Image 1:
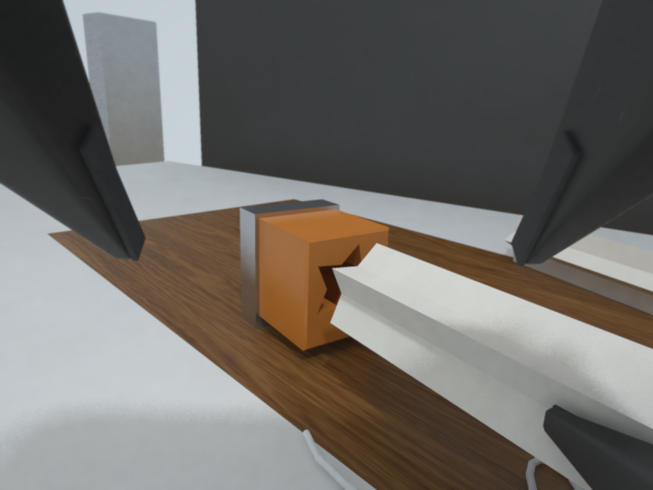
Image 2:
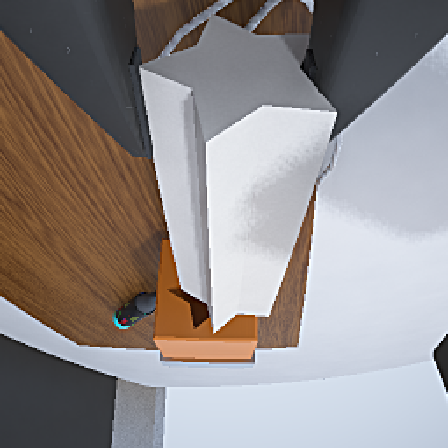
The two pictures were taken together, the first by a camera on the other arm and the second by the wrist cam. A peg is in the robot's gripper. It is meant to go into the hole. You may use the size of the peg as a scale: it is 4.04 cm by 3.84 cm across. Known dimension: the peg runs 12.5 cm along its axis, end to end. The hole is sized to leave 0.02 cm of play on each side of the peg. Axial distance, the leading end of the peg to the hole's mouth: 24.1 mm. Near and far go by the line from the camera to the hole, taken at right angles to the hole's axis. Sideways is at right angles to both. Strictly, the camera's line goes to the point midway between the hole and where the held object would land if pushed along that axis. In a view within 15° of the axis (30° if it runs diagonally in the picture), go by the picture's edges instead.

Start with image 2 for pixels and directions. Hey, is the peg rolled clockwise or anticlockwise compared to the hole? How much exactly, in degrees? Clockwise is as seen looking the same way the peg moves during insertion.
0.0°

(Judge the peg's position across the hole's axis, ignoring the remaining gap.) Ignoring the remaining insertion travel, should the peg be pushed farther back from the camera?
Yes.

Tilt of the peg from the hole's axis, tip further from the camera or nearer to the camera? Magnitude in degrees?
0.2° further

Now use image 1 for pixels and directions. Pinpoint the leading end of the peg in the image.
[362, 288]

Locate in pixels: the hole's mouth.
[346, 284]

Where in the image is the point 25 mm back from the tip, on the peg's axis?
[401, 308]

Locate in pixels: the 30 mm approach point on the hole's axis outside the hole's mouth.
[386, 306]

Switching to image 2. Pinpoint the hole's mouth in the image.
[209, 291]

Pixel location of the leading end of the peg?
[229, 290]

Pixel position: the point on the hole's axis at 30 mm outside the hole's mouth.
[207, 268]

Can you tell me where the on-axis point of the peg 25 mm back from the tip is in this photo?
[230, 269]

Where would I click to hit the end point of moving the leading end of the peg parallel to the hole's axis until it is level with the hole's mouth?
[227, 306]

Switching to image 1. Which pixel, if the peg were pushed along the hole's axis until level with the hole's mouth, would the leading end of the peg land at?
[331, 272]
